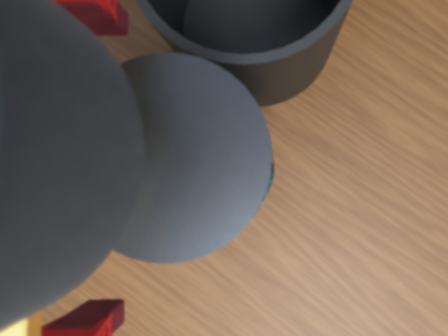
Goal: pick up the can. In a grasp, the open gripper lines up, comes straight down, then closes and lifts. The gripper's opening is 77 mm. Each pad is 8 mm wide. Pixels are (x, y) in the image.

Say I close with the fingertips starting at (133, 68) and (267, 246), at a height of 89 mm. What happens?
It's held firmly, and lifts cleanly.
